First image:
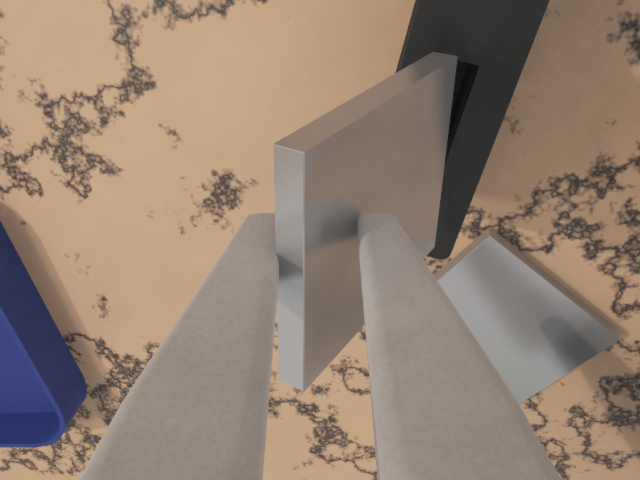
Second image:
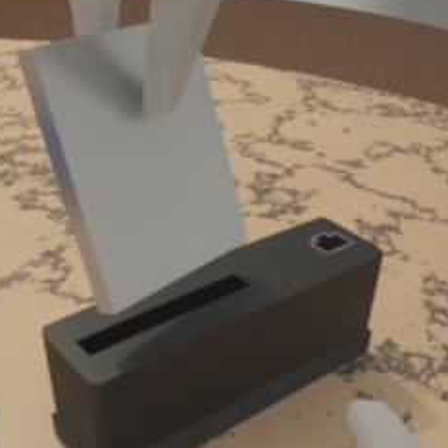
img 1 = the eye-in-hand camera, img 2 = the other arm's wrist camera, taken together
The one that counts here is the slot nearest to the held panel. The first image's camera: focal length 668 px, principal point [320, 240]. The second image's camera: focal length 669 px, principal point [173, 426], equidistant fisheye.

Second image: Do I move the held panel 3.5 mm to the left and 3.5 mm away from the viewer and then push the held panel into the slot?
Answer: Not yet. That move goes the wrong way. Tilt the held panel's back end 14° to the right and 17° toward the viewer, pivoting on its leading end. Roll it 11° clockwise, as seen from its back end. Move the held panel 3.5 mm to the left and 3.5 mm toward the viewer. Then push it straight in.
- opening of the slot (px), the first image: [433, 156]
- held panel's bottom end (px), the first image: [434, 156]
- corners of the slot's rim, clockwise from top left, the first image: [449, 58], [479, 65], [418, 239], [394, 232]
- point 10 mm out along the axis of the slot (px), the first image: [431, 172]
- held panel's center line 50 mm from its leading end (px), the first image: [338, 239]
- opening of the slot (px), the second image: [167, 311]
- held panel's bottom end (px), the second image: [179, 273]
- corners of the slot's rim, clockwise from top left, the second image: [74, 341], [234, 273], [251, 285], [89, 356]
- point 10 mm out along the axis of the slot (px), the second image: [167, 281]
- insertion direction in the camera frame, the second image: [0.01, 0.69, 0.72]
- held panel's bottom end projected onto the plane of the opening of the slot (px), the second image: [179, 303]
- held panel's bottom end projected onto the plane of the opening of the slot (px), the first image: [435, 139]
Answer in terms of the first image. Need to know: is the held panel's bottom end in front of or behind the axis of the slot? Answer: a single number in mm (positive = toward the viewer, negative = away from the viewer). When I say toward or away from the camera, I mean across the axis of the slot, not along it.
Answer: 4.9
